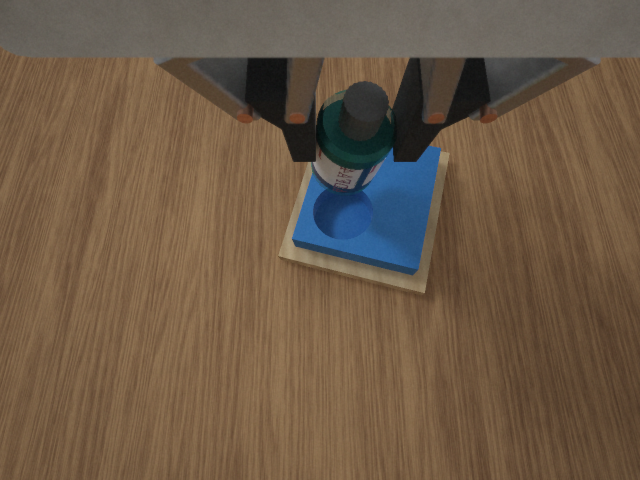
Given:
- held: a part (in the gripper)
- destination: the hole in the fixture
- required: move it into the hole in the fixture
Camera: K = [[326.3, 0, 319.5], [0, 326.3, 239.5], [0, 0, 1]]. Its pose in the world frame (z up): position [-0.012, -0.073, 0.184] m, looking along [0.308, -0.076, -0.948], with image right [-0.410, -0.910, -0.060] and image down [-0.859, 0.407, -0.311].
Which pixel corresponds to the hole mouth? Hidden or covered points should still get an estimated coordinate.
x=342, y=211
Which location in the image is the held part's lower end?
x=342, y=166
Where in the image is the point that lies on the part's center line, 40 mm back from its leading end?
x=360, y=118
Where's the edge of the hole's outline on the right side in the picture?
x=373, y=211
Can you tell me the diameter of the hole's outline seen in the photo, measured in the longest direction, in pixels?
60 px
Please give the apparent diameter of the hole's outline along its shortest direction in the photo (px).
55 px
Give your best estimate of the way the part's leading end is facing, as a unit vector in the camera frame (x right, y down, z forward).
[-0.09, 0.21, 0.97]
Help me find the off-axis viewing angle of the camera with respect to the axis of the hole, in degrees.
23°
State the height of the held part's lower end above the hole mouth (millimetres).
25.8 mm
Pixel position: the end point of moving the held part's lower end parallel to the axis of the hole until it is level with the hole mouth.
x=342, y=191
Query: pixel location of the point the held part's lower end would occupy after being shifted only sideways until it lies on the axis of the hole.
x=343, y=189
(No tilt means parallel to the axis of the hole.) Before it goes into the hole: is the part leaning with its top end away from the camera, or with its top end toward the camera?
toward
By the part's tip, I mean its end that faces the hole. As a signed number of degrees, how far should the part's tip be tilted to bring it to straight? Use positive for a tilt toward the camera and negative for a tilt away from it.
+6°
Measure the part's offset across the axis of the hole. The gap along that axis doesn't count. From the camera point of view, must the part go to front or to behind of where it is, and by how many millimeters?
To front, 11.7 mm
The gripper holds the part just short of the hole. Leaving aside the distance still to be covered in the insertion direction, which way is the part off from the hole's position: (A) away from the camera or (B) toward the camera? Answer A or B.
A
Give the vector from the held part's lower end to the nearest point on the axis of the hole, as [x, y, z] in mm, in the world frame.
[-10.7, 4.8, 0.0]
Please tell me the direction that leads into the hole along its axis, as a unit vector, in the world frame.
[0.00, 0.00, -1.00]
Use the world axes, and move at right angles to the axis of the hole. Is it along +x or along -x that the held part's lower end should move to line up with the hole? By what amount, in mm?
-x, 10.7 mm
